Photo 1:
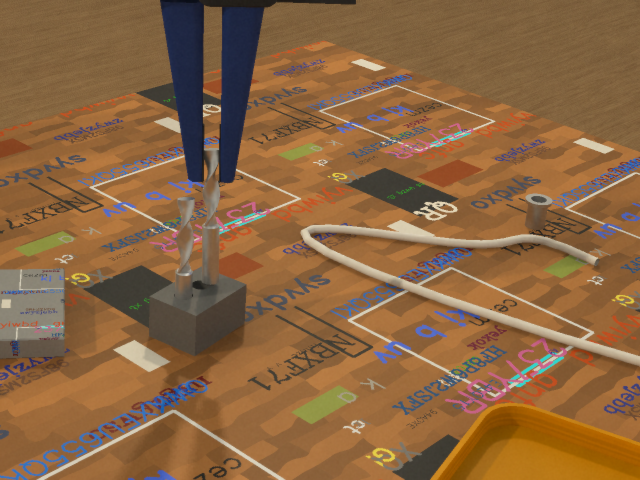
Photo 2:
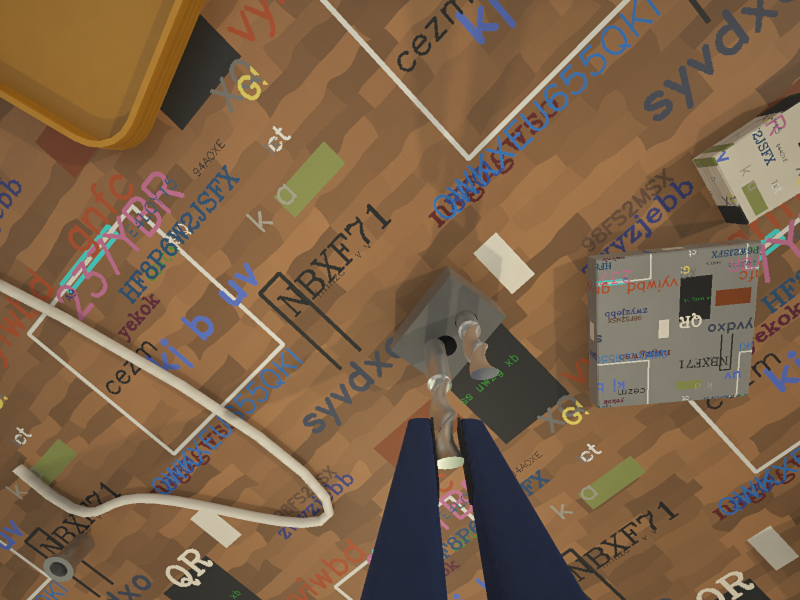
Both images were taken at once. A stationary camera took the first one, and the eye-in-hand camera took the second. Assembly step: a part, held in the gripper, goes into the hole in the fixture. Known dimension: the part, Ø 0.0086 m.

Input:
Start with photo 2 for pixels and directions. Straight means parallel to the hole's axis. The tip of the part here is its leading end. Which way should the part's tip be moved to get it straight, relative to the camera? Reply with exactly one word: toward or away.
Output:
away
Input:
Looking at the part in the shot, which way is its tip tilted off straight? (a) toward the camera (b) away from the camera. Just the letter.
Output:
a
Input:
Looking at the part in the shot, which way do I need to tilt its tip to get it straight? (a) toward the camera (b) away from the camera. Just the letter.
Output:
b
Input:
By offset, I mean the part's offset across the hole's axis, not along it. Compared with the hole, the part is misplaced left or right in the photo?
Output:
Left
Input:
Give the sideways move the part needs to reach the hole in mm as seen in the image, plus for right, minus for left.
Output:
+4.7 mm
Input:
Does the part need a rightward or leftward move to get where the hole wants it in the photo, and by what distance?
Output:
Rightward, 4.7 mm
